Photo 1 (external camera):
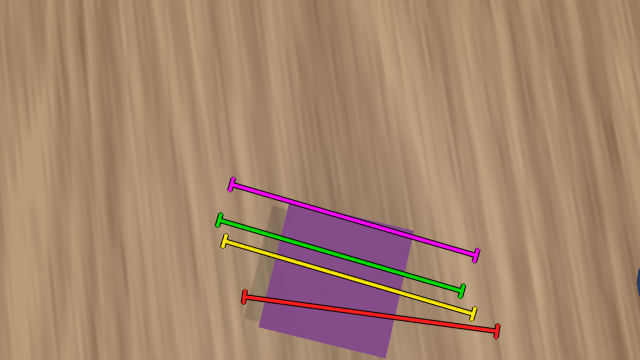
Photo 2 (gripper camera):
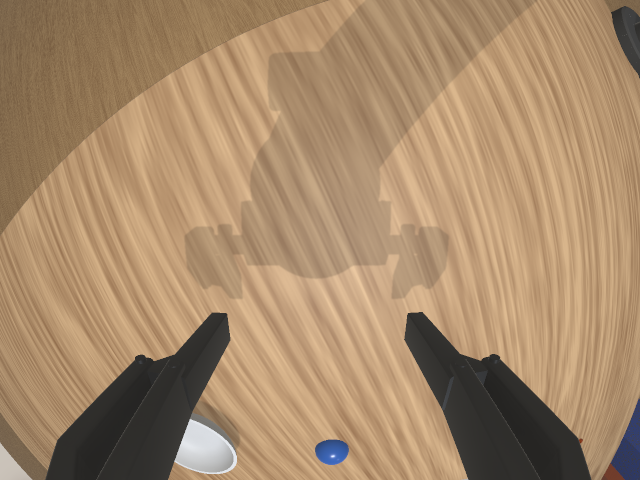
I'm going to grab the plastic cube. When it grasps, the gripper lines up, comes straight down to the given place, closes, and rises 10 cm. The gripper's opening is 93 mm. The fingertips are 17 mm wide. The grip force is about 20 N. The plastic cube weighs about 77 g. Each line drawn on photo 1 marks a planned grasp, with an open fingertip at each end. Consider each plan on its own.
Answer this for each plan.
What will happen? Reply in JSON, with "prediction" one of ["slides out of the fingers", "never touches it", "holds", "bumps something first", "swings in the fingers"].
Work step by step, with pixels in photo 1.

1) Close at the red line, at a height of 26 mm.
Open fingertips: [244, 296] and [497, 331]
Way in: clear.
The fingers overlap it by 19 mm from their tips.
Width at the pads: 44 mm
Once gripped, the pads press on it head-on.
Weight: about 77 g
Center of mass: [335, 277], 11 mm horizontally from the middle of where it's gripped
The pads can hold that.
Answer: {"prediction": "holds"}

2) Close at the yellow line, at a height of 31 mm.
Open fingertips: [224, 241] and [473, 314]
Way in: clear.
The fingers overlap it by 13 mm from their tips.
Width at the pads: 44 mm
Once gripped, the pads press on it head-on.
Weight: about 77 g
Center of mass: [335, 277], 1 mm horizontally from the middle of where it's gripped
The pads can hold that.
Answer: {"prediction": "holds"}
